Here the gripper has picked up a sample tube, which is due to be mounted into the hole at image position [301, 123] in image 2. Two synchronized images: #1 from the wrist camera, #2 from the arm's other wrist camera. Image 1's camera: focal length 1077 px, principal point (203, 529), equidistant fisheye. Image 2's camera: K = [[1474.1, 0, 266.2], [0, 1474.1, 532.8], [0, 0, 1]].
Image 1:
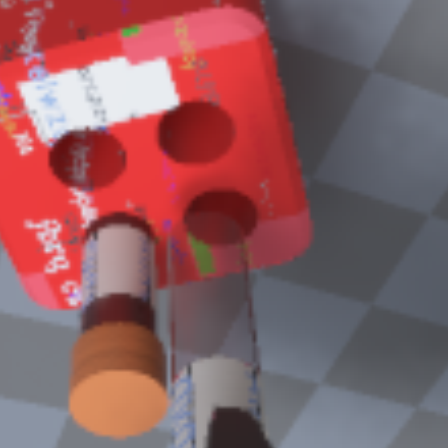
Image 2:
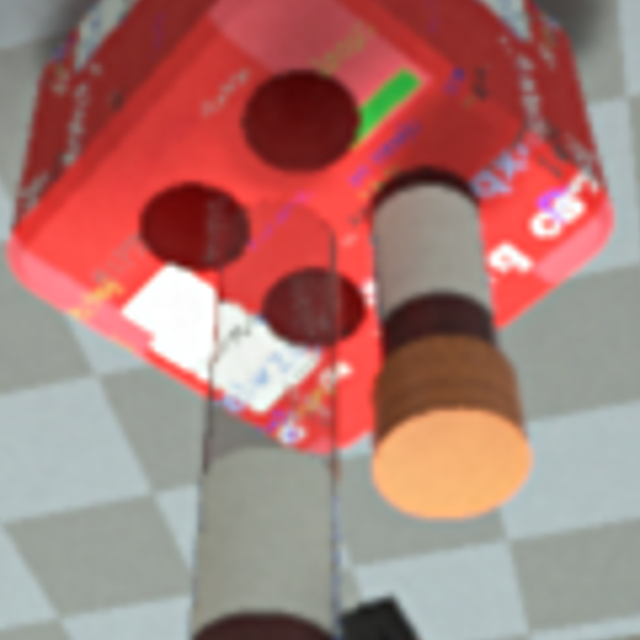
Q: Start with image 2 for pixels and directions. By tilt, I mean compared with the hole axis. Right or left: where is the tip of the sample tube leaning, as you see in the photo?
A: right
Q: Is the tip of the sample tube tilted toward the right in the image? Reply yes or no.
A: yes
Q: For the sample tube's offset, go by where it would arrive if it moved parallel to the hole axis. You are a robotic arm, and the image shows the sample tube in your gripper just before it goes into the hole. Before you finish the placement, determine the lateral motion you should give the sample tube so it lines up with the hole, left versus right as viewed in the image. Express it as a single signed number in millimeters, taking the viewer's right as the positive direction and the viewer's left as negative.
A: +2.9 mm
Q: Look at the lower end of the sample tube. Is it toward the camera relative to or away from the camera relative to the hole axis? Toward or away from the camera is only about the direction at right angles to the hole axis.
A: Away
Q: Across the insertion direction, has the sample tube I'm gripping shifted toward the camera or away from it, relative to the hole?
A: It has shifted away from the camera.
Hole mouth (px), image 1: (221, 218)
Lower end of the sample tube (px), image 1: (205, 239)
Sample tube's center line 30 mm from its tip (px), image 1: (214, 356)
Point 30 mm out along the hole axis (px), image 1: (232, 328)
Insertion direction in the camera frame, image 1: [-0.05, -0.81, 0.58]
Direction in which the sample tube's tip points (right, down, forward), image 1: [-0.04, -0.79, 0.61]
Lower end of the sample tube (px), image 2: (277, 242)
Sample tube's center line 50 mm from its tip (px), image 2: (266, 602)
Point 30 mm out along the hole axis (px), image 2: (306, 292)
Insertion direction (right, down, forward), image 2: [0.00, -0.75, 0.66]
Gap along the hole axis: 13.7 mm
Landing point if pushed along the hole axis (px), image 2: (277, 170)
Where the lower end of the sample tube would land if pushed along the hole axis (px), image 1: (201, 193)
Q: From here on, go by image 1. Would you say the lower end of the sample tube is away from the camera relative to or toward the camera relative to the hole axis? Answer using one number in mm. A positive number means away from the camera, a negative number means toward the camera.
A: -6.2
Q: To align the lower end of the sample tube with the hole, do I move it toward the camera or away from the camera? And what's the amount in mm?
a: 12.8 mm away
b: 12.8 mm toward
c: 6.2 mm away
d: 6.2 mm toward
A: c
